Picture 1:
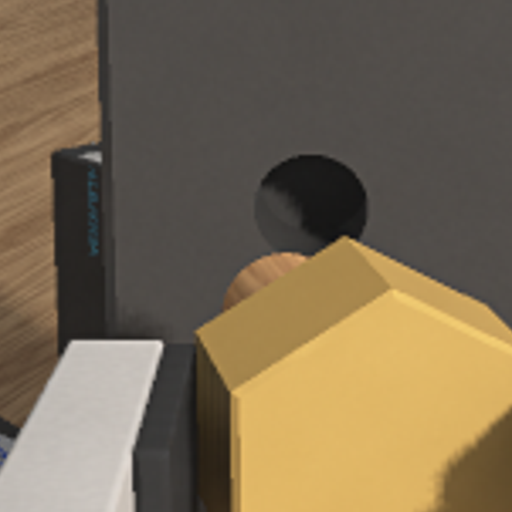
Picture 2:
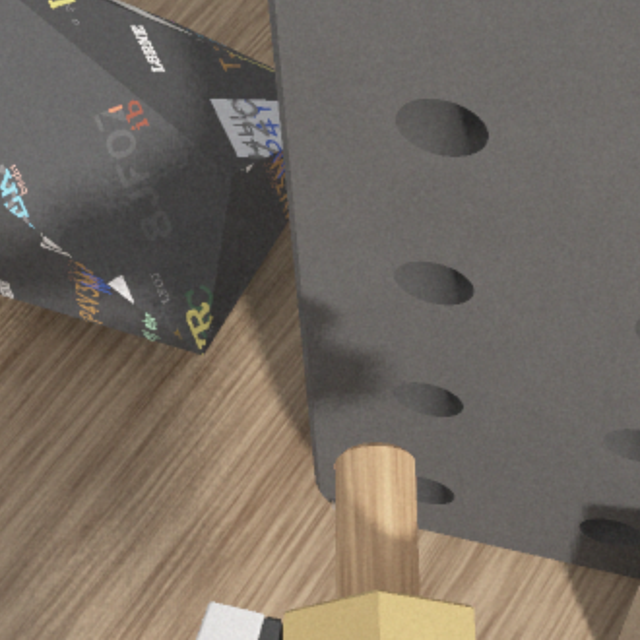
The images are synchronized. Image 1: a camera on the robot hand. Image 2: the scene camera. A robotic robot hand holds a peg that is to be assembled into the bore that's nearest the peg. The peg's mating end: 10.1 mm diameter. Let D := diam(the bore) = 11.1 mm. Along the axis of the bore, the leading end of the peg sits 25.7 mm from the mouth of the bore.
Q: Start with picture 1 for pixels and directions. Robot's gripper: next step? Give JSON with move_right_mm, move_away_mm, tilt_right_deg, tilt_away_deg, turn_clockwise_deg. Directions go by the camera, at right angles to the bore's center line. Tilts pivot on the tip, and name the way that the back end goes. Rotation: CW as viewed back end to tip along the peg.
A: {"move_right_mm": 1.8, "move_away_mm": -1.2, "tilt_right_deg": -15, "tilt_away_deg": 3, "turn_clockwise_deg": 0}
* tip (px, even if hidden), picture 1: (279, 306)
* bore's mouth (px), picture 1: (311, 208)
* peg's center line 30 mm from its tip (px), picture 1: (372, 437)
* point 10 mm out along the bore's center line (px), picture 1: (308, 239)
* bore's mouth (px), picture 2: (434, 283)
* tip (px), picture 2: (374, 456)
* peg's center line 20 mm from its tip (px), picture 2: (378, 611)
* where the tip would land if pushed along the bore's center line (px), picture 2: (420, 284)
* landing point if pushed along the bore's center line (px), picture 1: (291, 218)

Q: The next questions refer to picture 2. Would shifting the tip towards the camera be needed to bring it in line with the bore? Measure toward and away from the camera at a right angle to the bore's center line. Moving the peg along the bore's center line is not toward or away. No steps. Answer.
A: yes

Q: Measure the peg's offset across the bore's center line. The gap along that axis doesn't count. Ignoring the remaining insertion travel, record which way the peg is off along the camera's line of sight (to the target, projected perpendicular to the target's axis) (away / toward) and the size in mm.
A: Away, 1.2 mm
